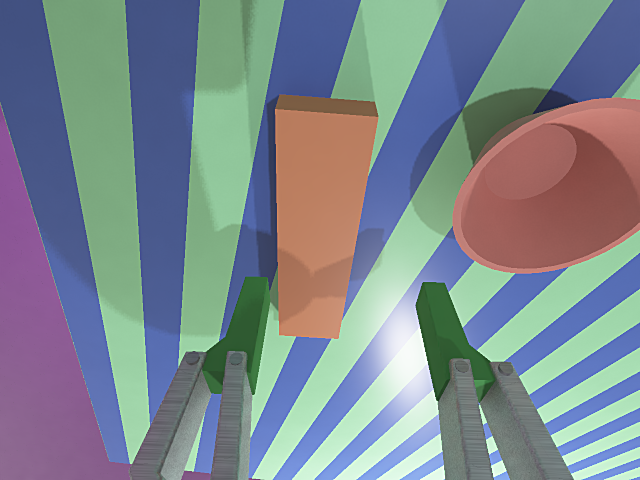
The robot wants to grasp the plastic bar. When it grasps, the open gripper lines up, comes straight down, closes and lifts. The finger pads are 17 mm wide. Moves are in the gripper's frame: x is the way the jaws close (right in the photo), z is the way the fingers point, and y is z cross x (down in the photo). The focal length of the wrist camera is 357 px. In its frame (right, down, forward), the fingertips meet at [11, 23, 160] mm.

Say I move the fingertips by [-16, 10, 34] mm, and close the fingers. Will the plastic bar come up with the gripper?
No

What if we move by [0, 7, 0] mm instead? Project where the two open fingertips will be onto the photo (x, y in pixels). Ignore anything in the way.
[270, 299] and [415, 303]
